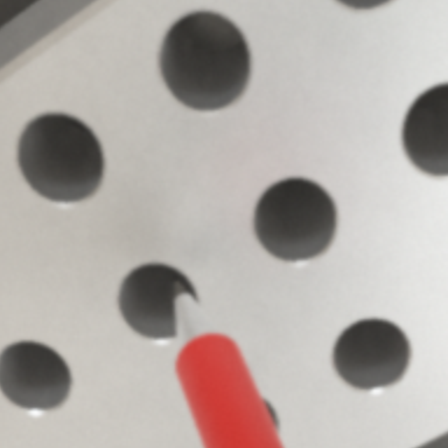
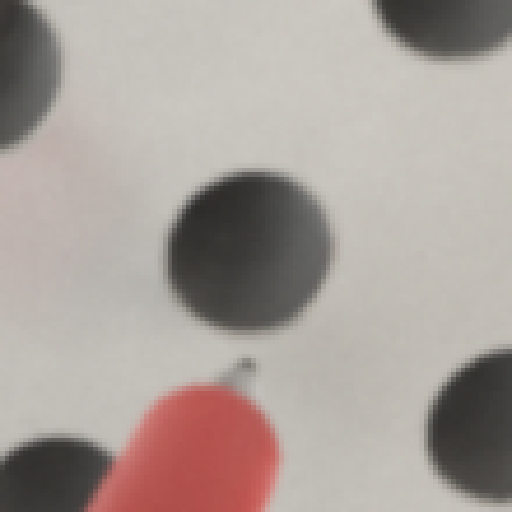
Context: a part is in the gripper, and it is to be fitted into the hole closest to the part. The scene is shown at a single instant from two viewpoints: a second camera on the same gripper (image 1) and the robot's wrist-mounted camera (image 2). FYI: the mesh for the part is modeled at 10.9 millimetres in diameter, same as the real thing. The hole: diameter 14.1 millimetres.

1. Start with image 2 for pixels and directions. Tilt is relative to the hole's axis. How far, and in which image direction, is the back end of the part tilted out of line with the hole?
18° to the left
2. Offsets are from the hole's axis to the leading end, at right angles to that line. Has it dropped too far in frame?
Yes
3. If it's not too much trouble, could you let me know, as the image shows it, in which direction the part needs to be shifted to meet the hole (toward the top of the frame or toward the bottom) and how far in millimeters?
Toward the top of the frame, 8 mm
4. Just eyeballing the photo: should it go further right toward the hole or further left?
It should go further right.
